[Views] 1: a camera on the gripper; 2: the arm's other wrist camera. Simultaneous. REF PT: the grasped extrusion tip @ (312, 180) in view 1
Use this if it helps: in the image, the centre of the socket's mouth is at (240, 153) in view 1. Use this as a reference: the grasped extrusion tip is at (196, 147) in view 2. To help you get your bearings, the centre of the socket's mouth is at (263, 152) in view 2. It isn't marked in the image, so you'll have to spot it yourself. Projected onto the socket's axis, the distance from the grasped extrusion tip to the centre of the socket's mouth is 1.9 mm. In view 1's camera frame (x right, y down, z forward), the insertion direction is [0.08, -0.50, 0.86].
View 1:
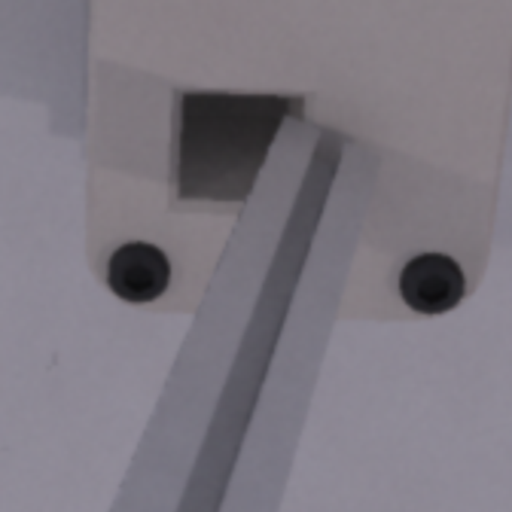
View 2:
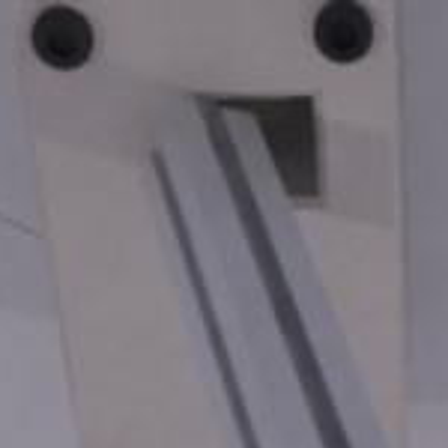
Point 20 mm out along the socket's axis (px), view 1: (246, 257)
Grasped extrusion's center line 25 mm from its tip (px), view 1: (270, 293)
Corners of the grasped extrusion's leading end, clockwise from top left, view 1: (285, 114), (382, 158), (339, 244), (244, 201)
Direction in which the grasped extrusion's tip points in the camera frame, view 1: [0.28, -0.42, 0.86]
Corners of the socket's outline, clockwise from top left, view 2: (204, 102), (313, 99), (319, 200), (214, 203)
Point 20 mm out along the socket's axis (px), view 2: (260, 238)
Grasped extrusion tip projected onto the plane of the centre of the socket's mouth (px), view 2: (197, 139)
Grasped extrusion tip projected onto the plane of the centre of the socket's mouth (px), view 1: (311, 170)
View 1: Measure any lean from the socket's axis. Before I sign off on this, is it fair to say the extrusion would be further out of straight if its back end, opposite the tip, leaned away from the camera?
No
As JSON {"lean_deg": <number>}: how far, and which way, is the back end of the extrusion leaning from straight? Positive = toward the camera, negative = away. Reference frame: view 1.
{"lean_deg": 6}
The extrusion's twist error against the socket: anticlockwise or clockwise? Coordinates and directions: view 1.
The twist error is clockwise.
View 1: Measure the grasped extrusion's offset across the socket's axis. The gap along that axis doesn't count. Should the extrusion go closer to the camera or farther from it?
Closer
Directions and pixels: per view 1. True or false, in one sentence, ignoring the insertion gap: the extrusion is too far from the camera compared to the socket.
True, it is too far from the camera.
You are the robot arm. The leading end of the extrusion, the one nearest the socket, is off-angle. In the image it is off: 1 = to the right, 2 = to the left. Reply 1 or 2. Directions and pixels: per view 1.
1
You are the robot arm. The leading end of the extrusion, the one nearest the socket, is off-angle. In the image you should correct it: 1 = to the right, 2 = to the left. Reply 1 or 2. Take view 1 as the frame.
2
